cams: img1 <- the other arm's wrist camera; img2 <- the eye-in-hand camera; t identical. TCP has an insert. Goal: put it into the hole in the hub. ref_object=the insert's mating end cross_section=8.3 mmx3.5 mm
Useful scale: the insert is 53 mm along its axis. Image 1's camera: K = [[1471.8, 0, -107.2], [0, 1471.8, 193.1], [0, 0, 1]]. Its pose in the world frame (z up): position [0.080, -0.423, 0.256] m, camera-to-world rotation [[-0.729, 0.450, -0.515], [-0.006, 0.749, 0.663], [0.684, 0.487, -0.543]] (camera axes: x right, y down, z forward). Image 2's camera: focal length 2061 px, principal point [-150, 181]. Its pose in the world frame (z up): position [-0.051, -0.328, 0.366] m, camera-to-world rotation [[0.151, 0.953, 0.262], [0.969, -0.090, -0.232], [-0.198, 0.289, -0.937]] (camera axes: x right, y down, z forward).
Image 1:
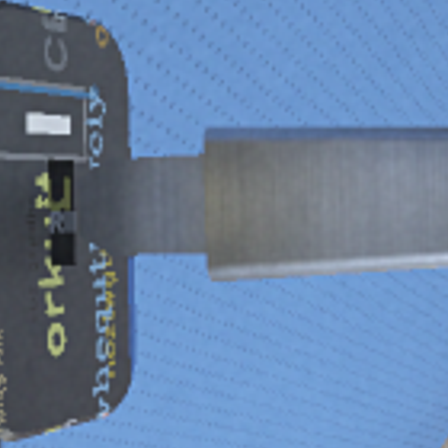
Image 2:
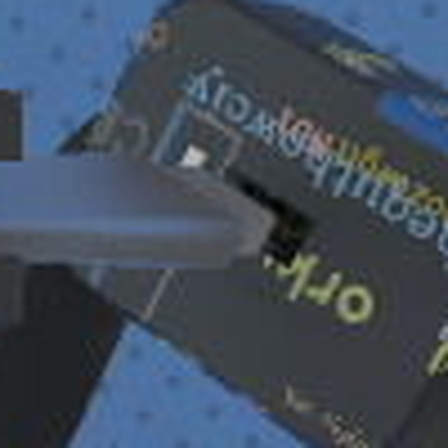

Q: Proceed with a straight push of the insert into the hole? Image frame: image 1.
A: Yes. It's lined up and straight, so slide it straight in.

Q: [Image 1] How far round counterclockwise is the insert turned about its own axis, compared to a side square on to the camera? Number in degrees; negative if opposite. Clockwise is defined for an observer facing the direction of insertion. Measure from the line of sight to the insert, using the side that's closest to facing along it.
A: 0

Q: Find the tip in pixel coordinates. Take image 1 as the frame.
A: [85, 208]

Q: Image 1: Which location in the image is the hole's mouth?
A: [61, 212]

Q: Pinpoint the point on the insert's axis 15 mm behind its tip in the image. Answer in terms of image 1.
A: [247, 203]

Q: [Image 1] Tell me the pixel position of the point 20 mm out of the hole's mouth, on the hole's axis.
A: [279, 205]

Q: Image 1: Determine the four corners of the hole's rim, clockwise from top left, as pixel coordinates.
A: [47, 158], [72, 159], [76, 264], [50, 266]

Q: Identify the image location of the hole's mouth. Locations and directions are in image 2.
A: [258, 216]

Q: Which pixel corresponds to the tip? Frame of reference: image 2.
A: [245, 210]

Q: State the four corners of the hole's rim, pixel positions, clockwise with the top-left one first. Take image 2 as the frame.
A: [227, 164], [315, 221], [289, 269], [202, 211]

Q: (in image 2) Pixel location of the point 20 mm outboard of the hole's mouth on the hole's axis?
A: [138, 216]

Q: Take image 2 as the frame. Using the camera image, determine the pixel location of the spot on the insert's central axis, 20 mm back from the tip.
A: [123, 209]

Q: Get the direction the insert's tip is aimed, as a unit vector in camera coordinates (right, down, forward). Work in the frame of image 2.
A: [0.62, 0.01, 0.79]

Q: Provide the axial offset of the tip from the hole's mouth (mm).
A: 2.1

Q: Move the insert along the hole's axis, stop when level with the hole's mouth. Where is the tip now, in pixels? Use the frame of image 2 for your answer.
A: [257, 210]

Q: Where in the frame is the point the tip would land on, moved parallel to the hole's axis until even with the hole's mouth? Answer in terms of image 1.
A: [64, 208]
